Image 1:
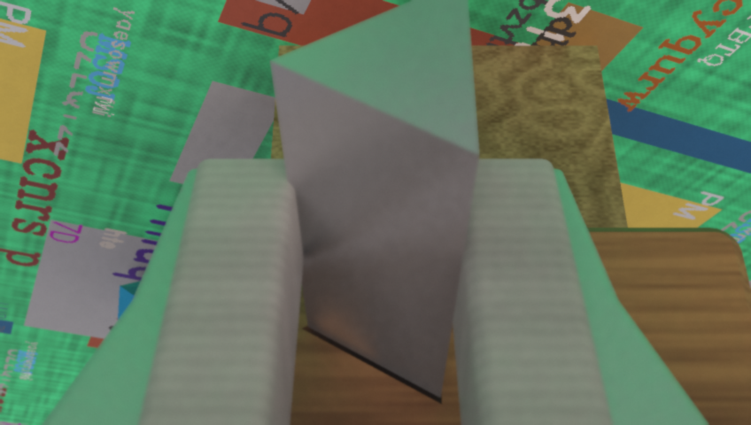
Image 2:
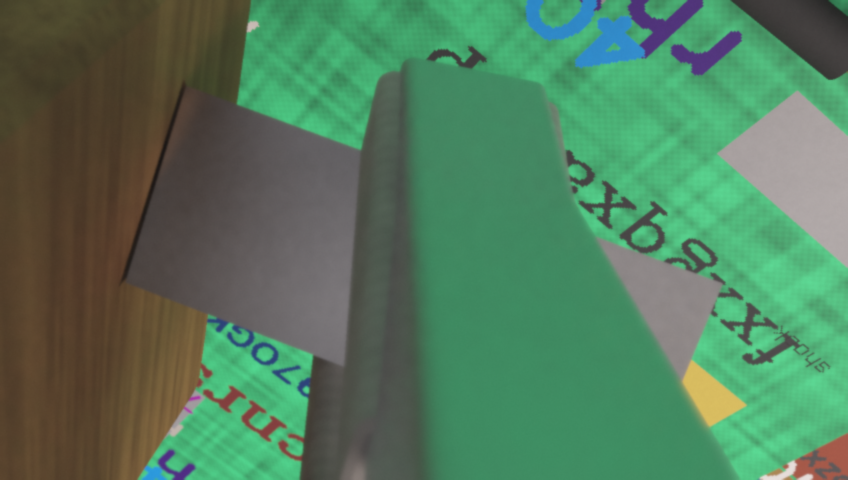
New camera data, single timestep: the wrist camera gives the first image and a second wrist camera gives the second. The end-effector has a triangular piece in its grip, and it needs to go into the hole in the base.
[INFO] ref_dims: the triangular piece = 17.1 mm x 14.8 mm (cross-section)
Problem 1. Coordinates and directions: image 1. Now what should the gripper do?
It's lined up and straight, so slide it straight in.
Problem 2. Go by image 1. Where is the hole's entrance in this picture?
(393, 328)
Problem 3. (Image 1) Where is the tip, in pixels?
(394, 326)
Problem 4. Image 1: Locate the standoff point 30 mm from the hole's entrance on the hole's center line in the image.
(398, 180)
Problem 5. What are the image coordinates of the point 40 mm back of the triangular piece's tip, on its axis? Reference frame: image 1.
(403, 102)
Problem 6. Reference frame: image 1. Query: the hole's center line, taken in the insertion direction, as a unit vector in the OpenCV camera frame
[0.00, 0.53, 0.85]
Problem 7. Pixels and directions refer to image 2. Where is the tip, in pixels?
(176, 180)
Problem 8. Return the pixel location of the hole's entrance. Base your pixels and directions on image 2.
(174, 179)
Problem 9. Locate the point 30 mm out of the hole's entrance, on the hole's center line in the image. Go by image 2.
(502, 304)
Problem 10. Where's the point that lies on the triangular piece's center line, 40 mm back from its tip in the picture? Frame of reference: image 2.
(618, 346)
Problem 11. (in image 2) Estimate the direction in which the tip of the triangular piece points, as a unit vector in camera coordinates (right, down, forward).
[-0.93, -0.35, 0.07]
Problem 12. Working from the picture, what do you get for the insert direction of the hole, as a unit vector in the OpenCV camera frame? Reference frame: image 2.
[-0.93, -0.35, 0.08]
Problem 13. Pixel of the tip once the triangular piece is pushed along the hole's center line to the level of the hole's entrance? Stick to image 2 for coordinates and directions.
(174, 180)
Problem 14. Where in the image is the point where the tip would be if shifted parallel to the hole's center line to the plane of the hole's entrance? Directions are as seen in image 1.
(394, 327)
